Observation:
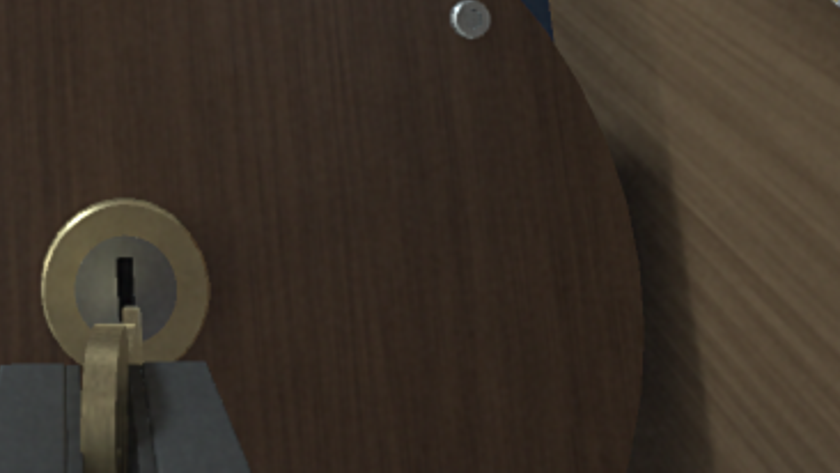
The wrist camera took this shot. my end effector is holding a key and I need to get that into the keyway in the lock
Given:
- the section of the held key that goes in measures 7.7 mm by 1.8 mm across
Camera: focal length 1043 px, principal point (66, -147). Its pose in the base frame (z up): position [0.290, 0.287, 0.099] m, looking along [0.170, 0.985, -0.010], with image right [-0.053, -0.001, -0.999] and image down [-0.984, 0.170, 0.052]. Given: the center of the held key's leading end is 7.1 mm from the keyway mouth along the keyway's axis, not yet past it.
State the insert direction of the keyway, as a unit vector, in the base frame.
[0.00, 1.00, 0.00]
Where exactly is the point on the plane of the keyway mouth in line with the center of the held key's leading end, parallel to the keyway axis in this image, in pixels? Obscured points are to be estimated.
(130, 311)
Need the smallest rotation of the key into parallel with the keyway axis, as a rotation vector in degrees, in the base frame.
[7, 0, 0]
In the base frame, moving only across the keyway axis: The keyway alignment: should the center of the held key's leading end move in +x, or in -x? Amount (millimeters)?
+x, 3 mm
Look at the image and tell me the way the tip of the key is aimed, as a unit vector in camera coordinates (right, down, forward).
[0.12, 0.16, 0.98]
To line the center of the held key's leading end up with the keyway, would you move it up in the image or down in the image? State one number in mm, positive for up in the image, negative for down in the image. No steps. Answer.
3
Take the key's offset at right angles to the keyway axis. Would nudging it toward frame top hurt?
No
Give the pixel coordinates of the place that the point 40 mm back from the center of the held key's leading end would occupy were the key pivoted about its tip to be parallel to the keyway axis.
(163, 452)
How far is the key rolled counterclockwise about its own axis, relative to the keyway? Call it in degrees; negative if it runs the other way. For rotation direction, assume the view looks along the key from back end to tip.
-2.1
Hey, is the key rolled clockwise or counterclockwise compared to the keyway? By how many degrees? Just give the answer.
Clockwise, 2.1°
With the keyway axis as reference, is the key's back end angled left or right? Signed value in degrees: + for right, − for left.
-7.2
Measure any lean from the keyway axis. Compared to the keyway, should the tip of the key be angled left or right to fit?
Left.
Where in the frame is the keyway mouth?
(125, 289)
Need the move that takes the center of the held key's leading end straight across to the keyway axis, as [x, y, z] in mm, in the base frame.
[2.8, 0.0, 0.5]
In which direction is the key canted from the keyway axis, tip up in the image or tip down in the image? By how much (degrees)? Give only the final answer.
Up, 0.5°
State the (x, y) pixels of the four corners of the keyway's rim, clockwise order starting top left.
(115, 257), (132, 256), (136, 321), (119, 322)
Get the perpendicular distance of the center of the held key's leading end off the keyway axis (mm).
3 mm
